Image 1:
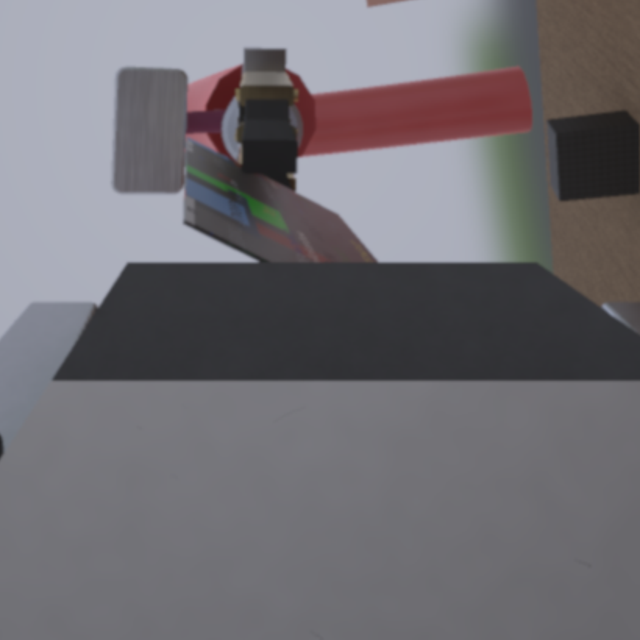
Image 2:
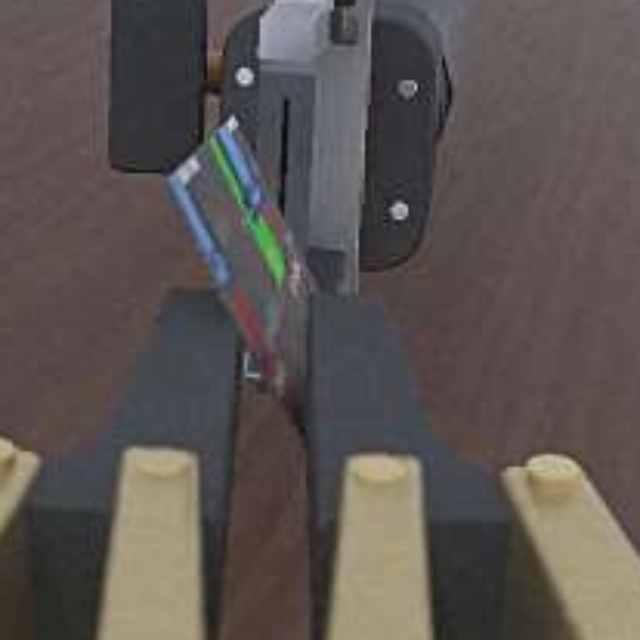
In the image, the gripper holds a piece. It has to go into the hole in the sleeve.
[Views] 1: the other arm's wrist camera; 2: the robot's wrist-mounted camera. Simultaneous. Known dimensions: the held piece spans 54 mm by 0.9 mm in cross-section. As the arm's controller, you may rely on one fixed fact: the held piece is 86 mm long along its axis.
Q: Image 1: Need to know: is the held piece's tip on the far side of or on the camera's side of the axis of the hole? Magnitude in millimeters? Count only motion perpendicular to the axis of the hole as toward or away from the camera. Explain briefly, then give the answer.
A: Image 1: leading end at x=324, y=291, hole at x=331, y=296
Image 2: leading end at x=292, y=242, hole at x=280, y=230
Let g be the gap along the axis, d the offset away from image 1's camera, and s the offset to the right in image 1
s ≈ -0.9 mm
In image 1 it looks 1.2 mm out along the axis: 0.38 g - 0.93 d - 0.01 s = 1.2
In image 2 it looks 2.4 mm out along the axis: 0.29 g + 0.31 d + 0.91 s = 2.4
Solving: g = 8.7 mm, d = 2.3 mm
Answer: 2.3 mm to the far side
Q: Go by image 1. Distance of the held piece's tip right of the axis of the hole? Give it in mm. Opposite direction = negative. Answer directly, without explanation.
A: -0.9
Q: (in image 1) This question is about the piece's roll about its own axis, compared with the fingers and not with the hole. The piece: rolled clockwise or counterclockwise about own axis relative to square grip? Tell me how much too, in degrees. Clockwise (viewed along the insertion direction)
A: 27 degrees counterclockwise
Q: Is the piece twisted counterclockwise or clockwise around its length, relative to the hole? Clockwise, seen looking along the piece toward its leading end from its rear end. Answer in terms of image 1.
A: Counterclockwise
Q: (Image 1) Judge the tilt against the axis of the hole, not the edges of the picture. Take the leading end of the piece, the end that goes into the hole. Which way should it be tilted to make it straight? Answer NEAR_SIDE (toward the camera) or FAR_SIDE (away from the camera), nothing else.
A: NEAR_SIDE
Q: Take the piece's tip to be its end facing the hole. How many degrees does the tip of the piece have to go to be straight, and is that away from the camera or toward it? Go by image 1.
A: 4°, toward the camera
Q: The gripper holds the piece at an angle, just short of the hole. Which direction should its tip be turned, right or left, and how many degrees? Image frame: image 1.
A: Left, 5 degrees
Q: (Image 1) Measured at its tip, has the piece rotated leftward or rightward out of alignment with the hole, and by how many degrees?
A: Rightward, 5°
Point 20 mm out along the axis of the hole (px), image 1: x=318, y=256
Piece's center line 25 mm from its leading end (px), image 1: x=298, y=242
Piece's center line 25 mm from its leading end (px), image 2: x=287, y=270
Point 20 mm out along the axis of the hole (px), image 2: x=279, y=261
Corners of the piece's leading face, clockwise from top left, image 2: x=233, y=124, x=237, y=122, x=350, y=355, x=346, y=357
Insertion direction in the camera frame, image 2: [0.00, -0.16, 0.99]
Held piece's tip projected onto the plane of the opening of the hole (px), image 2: x=292, y=229
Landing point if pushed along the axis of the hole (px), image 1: x=330, y=311
